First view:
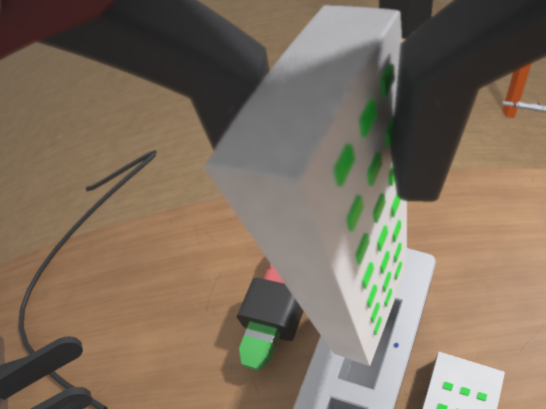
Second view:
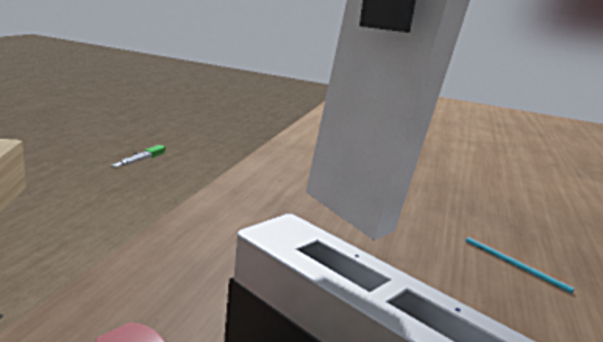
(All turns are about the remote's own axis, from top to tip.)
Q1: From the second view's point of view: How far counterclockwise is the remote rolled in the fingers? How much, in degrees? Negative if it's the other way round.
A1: -22
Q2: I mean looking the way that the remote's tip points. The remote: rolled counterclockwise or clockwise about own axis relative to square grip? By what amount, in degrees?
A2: Clockwise, 22 degrees
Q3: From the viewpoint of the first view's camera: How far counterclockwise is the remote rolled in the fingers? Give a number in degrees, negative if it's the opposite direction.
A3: -22
